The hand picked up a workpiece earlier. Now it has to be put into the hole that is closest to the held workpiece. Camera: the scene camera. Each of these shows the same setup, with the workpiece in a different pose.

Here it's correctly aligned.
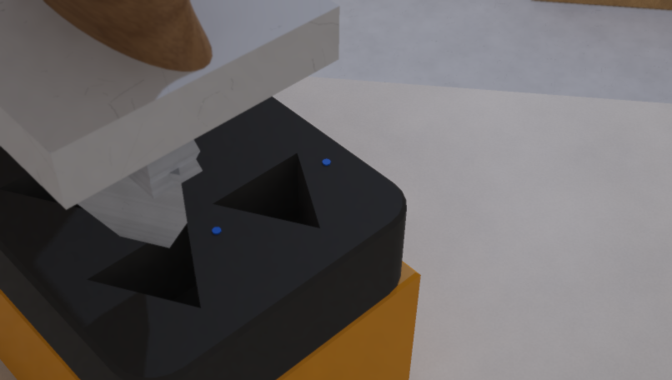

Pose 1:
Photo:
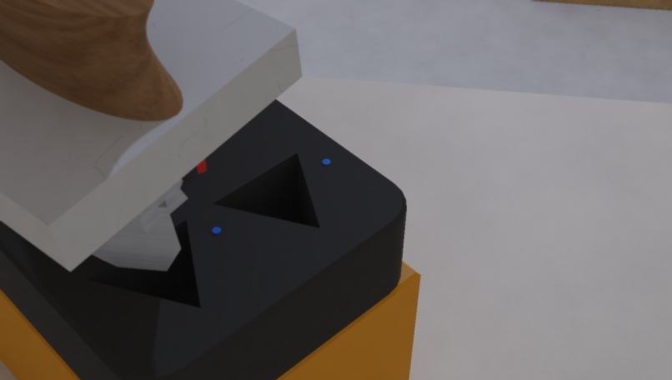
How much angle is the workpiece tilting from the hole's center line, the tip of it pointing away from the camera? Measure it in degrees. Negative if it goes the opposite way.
2
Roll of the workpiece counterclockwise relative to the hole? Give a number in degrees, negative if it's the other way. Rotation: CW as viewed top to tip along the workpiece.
7
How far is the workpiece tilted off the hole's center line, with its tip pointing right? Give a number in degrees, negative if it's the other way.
6

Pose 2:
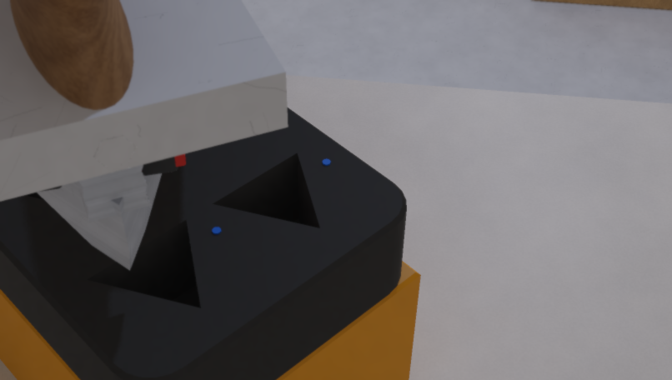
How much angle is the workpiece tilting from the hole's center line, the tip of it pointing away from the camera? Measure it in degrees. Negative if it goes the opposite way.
0
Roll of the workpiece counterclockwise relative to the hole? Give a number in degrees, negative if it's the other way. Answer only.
-21
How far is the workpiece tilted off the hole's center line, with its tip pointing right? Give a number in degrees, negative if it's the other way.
0
